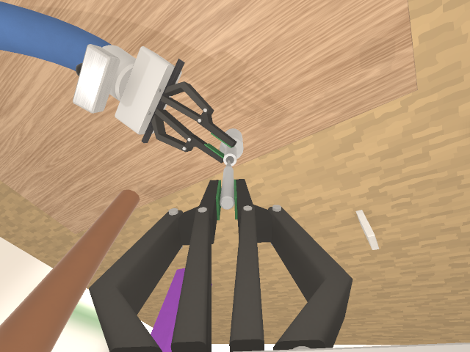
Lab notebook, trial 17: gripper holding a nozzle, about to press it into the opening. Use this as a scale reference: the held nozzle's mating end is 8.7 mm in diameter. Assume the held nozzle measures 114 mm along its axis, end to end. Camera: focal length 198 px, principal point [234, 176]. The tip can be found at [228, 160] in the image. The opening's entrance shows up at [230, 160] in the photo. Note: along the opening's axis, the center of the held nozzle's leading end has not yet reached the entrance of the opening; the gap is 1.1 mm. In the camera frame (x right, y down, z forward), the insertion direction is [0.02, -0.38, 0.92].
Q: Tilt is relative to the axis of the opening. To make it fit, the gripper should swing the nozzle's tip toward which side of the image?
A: Right
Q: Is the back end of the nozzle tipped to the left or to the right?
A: right
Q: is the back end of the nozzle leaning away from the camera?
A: no
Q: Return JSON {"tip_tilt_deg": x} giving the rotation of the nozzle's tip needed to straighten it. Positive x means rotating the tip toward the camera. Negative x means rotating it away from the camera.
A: {"tip_tilt_deg": 4}
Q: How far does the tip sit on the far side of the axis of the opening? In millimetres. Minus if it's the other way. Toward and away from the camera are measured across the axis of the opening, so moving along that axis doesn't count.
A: 0.8
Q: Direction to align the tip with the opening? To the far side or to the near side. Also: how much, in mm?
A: Near side, 0.8 mm
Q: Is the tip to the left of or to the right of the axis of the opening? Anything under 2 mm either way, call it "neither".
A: neither
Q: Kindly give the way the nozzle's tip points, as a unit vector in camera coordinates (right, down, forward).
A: [-0.02, -0.32, 0.95]
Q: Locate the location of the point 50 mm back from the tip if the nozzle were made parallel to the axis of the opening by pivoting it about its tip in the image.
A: [226, 176]
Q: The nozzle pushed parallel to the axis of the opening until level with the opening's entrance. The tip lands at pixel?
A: [229, 160]
